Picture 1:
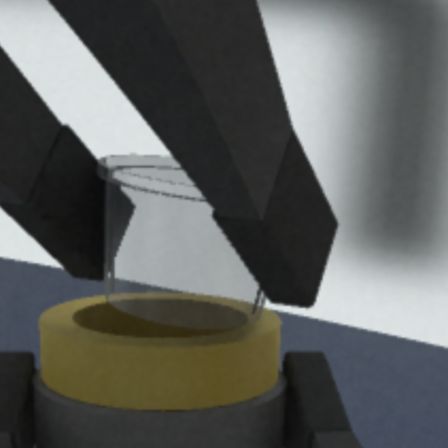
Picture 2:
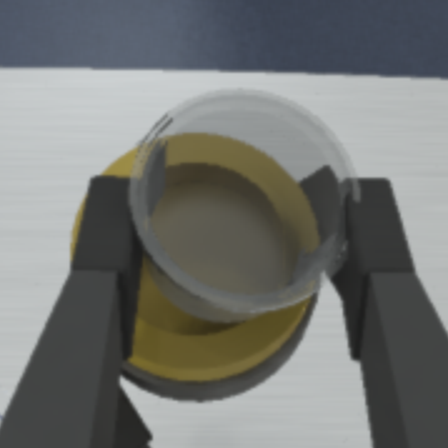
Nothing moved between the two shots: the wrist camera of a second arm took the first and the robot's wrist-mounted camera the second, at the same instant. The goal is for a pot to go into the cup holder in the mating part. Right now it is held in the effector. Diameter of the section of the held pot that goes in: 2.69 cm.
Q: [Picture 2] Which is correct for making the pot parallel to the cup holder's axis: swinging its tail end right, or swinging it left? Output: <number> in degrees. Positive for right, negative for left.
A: -8

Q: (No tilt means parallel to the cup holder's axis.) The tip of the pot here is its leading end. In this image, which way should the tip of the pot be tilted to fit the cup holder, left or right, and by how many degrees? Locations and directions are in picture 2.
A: Right, 8 degrees

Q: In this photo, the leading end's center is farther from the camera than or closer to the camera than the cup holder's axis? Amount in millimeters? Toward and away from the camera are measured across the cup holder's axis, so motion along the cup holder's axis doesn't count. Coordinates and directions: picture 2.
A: closer, 0.3 mm

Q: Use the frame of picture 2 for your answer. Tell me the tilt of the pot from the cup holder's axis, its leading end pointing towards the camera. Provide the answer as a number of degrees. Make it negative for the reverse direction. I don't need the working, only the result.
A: -1
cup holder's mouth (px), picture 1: (160, 316)
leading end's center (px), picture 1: (183, 302)
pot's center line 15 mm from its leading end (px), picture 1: (195, 215)
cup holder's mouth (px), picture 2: (194, 246)
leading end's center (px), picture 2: (223, 242)
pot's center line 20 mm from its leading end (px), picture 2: (244, 199)
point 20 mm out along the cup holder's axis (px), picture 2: (192, 203)
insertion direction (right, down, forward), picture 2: [0.02, 0.37, 0.93]
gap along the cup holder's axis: 3.1 mm
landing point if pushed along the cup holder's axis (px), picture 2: (223, 248)
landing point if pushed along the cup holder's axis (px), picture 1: (183, 319)

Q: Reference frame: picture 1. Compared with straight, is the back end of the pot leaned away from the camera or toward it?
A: Toward the camera

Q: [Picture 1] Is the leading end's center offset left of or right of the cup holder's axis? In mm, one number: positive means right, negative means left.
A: 4.0

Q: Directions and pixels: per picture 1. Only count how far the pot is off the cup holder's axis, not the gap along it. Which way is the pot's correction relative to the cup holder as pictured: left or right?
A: Left
